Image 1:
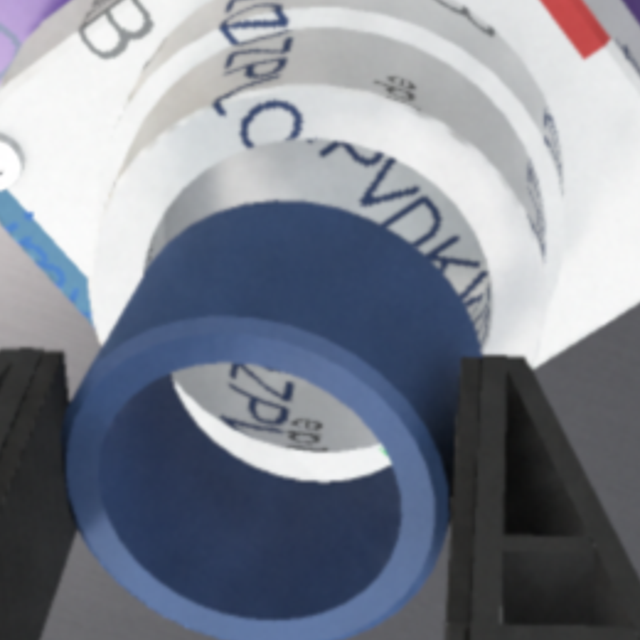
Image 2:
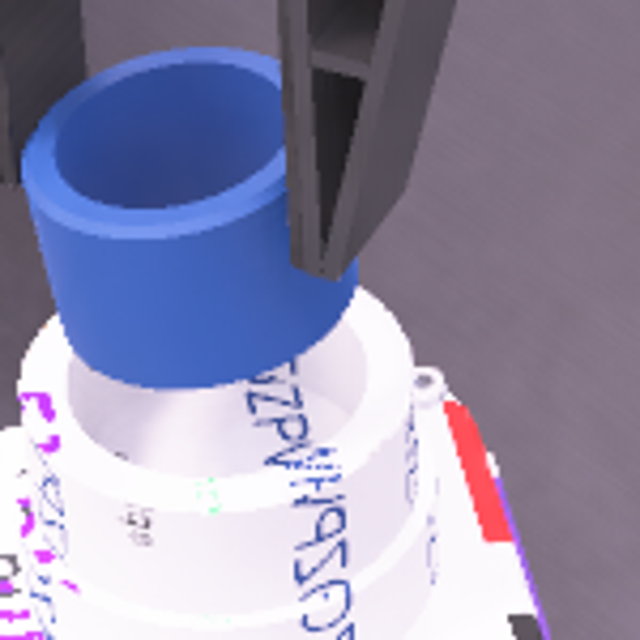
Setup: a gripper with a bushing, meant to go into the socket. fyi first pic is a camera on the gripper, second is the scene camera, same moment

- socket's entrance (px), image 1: (317, 301)
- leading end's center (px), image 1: (304, 363)
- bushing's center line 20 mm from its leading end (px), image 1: (254, 485)
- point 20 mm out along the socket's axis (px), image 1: (298, 404)
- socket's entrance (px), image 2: (217, 375)
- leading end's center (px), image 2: (209, 290)
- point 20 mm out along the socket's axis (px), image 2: (207, 236)
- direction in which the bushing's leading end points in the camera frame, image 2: [0.16, 0.79, 0.60]
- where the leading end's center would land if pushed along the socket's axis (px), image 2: (215, 375)
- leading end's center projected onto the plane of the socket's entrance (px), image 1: (316, 302)
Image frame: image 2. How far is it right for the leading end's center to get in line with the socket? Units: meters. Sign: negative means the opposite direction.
0.000
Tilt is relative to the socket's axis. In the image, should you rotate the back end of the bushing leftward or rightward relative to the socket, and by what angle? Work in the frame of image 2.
Rightward, 7.3°
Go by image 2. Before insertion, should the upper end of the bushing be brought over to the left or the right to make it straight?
right
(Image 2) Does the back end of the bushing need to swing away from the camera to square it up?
No
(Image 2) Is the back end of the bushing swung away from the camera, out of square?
Yes
